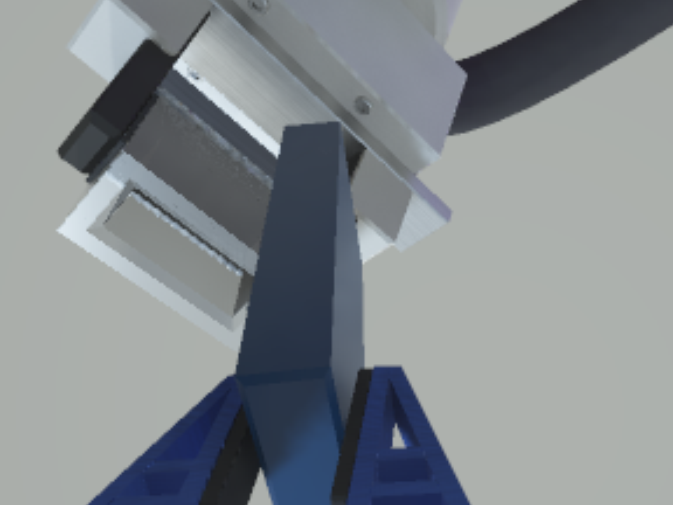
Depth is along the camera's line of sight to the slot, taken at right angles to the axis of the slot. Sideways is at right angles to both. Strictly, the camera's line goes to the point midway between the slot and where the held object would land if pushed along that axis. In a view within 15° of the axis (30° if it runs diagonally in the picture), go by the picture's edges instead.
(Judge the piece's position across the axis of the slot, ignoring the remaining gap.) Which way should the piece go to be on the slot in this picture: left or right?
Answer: left
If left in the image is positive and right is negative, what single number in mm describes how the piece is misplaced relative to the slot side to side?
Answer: -24.9 mm
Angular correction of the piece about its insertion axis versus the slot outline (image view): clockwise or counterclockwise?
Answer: counterclockwise
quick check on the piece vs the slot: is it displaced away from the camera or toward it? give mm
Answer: toward the camera, 23.4 mm
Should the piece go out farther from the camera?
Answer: Yes
